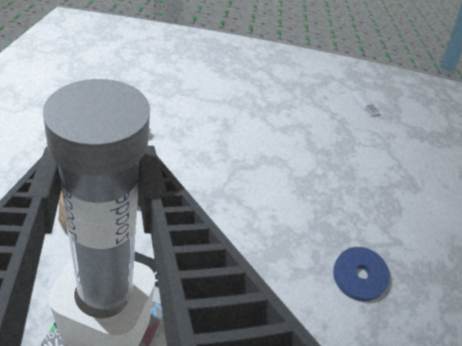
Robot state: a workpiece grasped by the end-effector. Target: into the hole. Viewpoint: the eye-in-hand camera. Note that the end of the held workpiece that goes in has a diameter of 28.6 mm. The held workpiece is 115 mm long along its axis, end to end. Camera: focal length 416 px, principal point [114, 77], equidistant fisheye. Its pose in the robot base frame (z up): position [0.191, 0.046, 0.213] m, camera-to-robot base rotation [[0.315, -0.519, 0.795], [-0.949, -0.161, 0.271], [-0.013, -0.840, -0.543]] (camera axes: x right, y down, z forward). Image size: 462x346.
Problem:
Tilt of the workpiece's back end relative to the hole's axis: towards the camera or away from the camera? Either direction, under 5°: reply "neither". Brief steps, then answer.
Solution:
Leading end at [104, 285]
50 mm back along its center line: [101, 230]
If it were straight, that would be at [101, 230]
The difference has a component of 0.0 px away from the camera
At about 1.87 px/mm, that's 0.0 / 1.87 = 0.0 mm
Its back end leans asin(0.0 / 50) = 0° that way
Answer: neither

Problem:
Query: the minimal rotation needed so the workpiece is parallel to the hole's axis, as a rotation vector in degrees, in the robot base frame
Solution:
[0, 0, 0]

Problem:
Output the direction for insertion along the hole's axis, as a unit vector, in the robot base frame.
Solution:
[0.00, 0.00, -1.00]

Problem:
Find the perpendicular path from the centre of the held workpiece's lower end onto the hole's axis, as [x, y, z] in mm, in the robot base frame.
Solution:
[-1.7, 1.3, 0.0]

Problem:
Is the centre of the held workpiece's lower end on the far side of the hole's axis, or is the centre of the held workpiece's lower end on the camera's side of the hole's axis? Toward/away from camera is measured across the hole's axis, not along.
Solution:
Far side
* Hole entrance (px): [101, 294]
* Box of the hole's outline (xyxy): [74, 271, 129, 318]
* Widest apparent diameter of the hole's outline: 55 px
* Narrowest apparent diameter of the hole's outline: 47 px
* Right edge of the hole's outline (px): [129, 292]
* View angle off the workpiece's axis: 29°
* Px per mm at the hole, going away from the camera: 1.6
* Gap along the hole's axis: 7.4 mm
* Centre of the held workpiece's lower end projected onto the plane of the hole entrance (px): [105, 292]
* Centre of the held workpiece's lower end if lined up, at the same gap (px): [101, 287]
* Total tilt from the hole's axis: 0°
